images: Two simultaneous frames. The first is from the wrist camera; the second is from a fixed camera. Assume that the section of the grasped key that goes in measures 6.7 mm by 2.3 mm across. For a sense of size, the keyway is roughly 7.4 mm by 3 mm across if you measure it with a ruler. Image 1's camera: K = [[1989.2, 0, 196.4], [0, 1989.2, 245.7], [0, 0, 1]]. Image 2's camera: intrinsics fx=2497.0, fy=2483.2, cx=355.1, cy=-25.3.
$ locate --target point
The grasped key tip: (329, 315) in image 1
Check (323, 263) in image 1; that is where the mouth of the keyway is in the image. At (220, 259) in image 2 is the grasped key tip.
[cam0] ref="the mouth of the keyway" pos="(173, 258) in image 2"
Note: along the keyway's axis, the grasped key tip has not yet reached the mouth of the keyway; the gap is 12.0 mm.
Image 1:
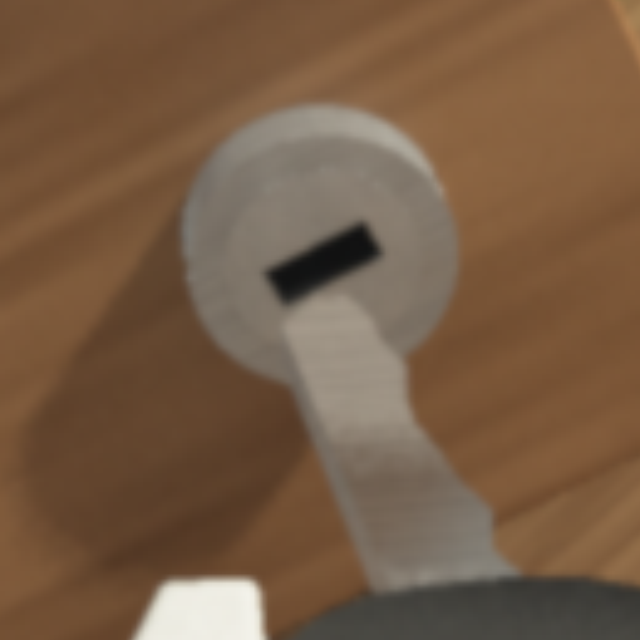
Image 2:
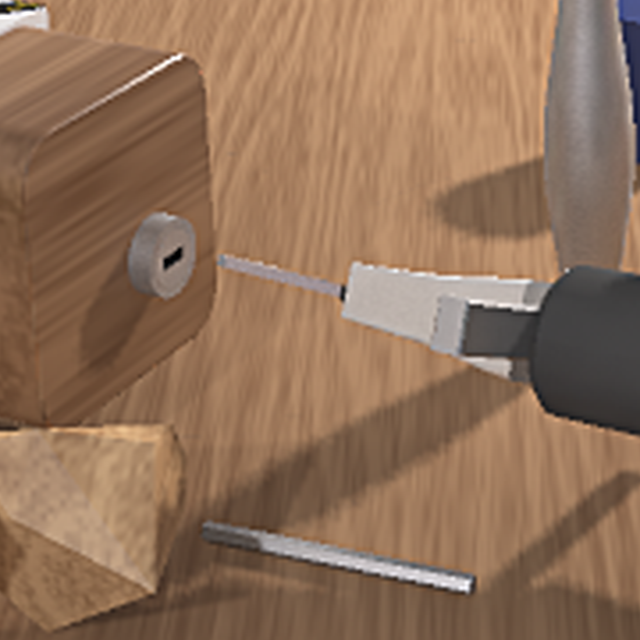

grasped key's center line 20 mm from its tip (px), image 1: (412, 494)
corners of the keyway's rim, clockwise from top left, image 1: (261, 271), (364, 218), (385, 255), (283, 308)
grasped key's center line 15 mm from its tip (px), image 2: (283, 275)
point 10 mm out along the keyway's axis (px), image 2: (212, 267)
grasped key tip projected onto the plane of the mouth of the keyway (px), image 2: (172, 248)
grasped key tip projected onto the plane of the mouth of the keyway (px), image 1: (307, 235)
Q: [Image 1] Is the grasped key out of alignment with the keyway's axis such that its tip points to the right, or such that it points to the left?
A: left
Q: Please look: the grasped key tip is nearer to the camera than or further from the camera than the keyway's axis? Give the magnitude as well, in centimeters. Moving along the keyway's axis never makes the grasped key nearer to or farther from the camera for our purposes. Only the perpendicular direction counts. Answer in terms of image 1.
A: 0.2 cm nearer
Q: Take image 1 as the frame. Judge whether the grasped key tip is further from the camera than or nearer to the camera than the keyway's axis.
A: nearer
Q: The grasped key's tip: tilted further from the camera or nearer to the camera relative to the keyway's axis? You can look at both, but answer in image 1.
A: nearer
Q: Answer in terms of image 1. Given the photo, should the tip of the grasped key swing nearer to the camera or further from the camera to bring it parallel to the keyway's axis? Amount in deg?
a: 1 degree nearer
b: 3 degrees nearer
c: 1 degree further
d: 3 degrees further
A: d
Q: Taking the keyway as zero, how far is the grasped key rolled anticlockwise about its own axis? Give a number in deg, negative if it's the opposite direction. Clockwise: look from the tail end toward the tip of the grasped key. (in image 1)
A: -28
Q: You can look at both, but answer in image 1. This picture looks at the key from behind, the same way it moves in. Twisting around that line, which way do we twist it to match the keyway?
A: Counterclockwise.
